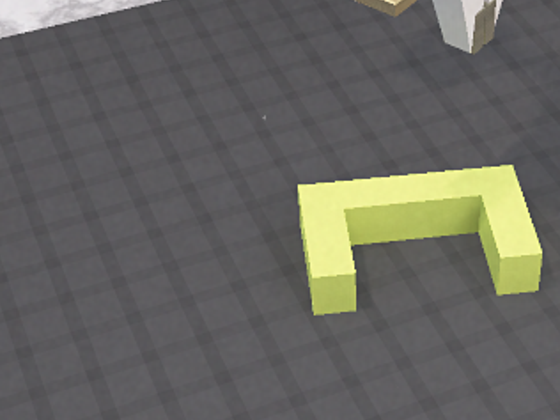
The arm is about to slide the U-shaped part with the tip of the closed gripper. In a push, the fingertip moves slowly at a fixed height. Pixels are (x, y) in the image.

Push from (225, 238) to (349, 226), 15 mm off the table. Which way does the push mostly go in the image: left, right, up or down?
right

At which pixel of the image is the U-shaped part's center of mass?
(413, 226)

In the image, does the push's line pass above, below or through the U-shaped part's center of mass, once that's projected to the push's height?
Through it

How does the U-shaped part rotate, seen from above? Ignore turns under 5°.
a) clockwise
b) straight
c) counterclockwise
b
